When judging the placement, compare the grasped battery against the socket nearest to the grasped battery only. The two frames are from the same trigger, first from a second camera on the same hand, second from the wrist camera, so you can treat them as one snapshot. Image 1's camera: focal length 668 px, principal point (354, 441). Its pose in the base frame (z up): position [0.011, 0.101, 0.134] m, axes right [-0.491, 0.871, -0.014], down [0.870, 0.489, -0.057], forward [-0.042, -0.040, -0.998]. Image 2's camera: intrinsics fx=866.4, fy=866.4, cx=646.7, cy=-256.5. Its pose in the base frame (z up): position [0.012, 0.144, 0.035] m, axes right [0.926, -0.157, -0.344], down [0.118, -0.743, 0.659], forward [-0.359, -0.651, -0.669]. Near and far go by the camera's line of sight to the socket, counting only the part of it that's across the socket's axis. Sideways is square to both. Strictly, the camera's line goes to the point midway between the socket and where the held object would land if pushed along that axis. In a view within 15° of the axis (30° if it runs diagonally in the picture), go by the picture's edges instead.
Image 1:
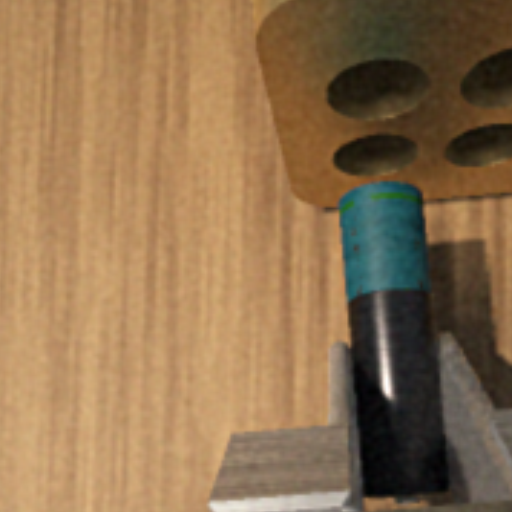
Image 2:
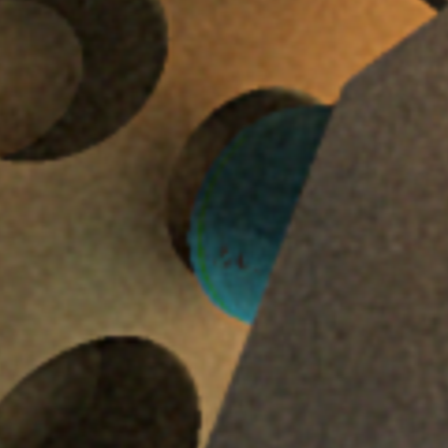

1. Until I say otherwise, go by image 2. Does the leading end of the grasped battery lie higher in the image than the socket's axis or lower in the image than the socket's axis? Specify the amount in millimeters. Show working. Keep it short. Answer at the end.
Tip at (290, 210), socket at (264, 183)
Gap along the axis ≈ 8.2 mm
Pushed straight in, it lands at (249, 206)
Its miss has a component of 24.3 px toward the bottom of the picture
Scale that way ≈ 14.15 px/mm
Offset = 24.3 / 14.15 = 1.7 mm
Answer: Lower, 1.7 mm

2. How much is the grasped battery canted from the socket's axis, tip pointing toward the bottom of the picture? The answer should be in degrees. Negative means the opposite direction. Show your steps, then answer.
Tip at (290, 210)
10 mm back along its center line: (350, 215)
If it were straight, that would be at (350, 215)
The difference has a component of 0.0 px toward the bottom of the picture
At about 17.24 px/mm, that's 0.0 / 17.24 = 0.0 mm
Its rear end leans asin(0.0 / 10) = 0° that way
Answer: 0

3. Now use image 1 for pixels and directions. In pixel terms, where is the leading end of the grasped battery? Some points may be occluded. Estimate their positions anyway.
(380, 198)

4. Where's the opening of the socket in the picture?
(375, 156)

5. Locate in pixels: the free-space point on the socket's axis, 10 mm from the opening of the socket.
(380, 213)

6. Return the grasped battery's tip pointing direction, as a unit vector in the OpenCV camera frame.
[-0.08, -0.99, 0.06]

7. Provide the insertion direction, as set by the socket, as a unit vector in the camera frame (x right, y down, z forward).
[-0.08, -0.99, 0.06]

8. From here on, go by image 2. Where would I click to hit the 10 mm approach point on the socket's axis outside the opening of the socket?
(316, 185)

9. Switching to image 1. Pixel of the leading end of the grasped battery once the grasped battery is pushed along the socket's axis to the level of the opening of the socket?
(376, 151)
